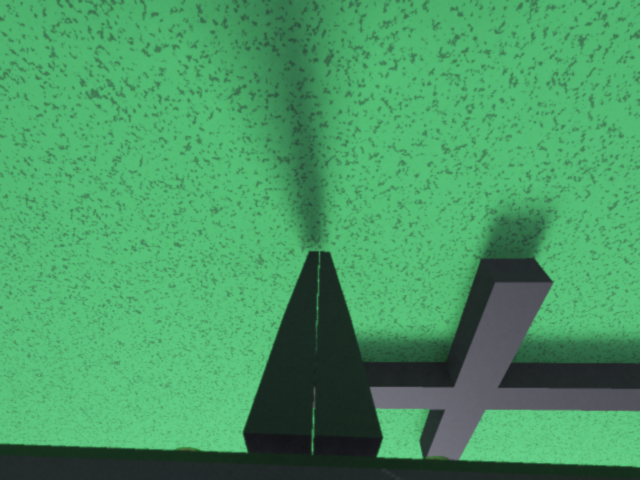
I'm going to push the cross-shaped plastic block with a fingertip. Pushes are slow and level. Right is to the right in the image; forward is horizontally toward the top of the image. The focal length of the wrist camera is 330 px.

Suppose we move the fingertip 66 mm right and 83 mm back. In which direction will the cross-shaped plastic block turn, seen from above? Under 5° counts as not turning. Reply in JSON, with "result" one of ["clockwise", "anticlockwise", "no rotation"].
{"result": "anticlockwise"}

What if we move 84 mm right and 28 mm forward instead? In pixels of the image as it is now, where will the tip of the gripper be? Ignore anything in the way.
(623, 198)

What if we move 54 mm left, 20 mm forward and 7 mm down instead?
(145, 205)
